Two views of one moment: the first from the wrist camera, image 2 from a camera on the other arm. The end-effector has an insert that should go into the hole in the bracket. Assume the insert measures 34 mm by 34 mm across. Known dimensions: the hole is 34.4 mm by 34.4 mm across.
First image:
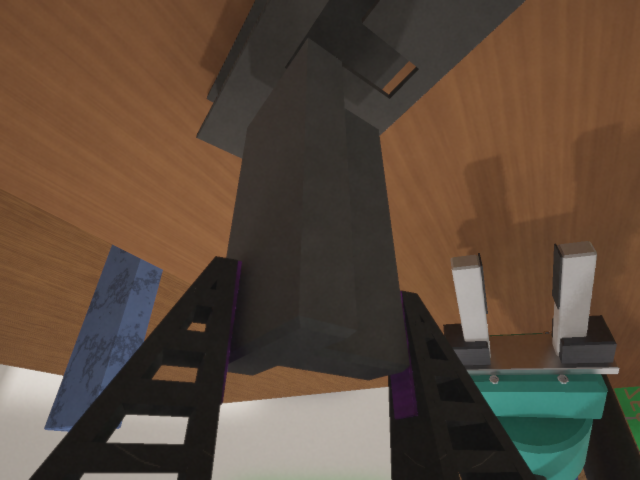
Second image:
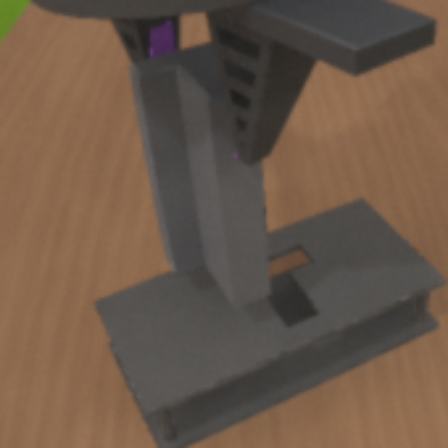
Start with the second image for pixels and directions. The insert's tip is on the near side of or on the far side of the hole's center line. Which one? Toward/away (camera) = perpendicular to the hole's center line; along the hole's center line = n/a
Near side

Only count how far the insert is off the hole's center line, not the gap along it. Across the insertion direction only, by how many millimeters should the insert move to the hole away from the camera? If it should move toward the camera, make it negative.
+3 mm

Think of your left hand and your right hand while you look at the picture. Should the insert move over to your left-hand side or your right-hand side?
It should move over to the right-hand side.

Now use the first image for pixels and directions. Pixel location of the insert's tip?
(323, 114)

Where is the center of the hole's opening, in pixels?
(363, 54)

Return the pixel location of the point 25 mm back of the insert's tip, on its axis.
(323, 175)

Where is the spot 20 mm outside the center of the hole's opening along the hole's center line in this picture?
(368, 96)

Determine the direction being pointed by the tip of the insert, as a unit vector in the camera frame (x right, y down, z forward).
[0.00, -0.84, 0.54]

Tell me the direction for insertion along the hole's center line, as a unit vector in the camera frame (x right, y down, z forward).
[0.00, -0.84, 0.54]

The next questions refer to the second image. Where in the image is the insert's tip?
(231, 272)

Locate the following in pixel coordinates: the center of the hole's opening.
(280, 289)

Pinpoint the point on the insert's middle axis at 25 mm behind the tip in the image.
(223, 213)

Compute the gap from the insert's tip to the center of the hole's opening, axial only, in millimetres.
13

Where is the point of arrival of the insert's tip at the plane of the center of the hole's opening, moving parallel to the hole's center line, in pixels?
(235, 300)

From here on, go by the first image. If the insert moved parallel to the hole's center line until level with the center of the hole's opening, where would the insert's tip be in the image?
(323, 87)
